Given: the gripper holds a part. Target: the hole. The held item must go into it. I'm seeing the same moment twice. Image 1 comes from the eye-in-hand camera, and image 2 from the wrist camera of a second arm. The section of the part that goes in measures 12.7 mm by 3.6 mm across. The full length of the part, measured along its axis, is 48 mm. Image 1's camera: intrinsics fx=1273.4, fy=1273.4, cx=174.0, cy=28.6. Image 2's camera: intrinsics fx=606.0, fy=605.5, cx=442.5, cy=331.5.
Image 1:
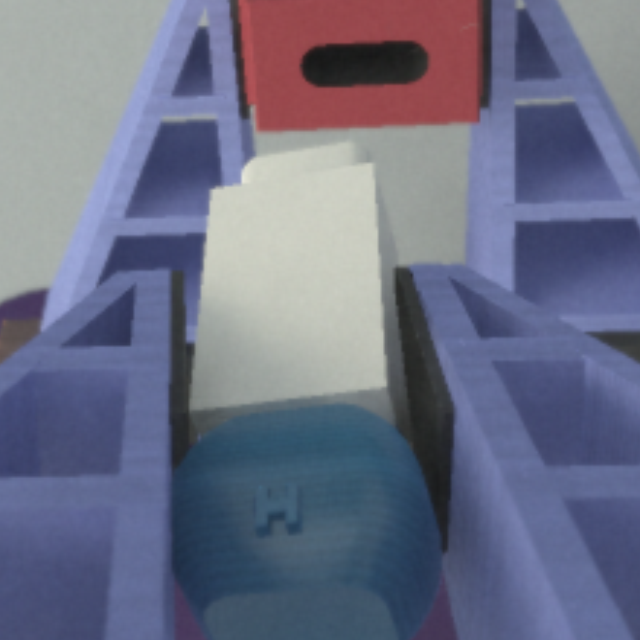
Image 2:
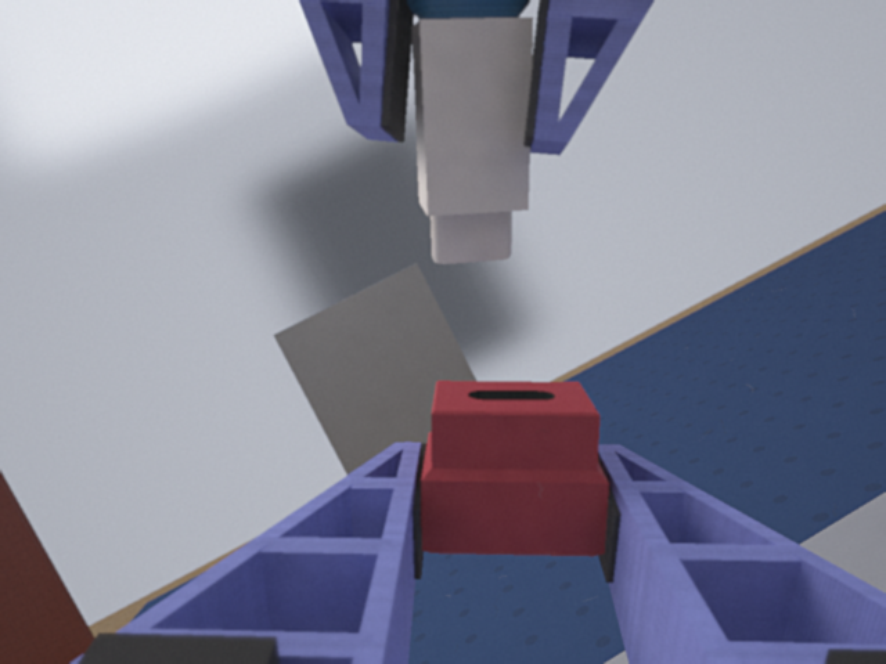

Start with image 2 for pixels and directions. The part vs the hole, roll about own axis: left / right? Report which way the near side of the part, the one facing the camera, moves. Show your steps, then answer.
Across its leading end, its midline runs from (435, 261) to (508, 256)
Matched to the hole, that would run from (434, 259) to (509, 258)
So it's rolled about 10° right
=> right

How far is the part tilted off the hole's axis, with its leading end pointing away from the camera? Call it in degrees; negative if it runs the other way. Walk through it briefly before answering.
If it were straight, the part would be seen about 85° from end-on
It's seen about 74° from end-on
Its back end leans 85 - 74 = 11° closer to the camera, so its leading end points farther from the camera
=> +11

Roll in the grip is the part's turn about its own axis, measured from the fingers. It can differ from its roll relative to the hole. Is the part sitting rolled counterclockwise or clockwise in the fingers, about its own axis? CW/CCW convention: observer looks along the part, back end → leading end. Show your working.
Across its leading end, its midline runs from (435, 261) to (508, 256)
Square in the fingers, that would run from (435, 258) to (510, 259)
So it's rolled about 15° counterclockwise
=> counterclockwise
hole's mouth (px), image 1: (364, 64)
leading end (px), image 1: (306, 162)
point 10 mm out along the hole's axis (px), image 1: (369, 104)
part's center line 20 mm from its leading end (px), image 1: (304, 316)
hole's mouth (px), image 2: (511, 395)
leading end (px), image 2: (472, 258)
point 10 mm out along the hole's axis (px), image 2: (512, 336)
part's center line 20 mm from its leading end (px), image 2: (470, 125)
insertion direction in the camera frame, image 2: [0.00, 0.98, 0.21]
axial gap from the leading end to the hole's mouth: 22.4 mm
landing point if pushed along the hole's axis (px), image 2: (471, 394)
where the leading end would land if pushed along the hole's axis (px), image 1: (305, 65)
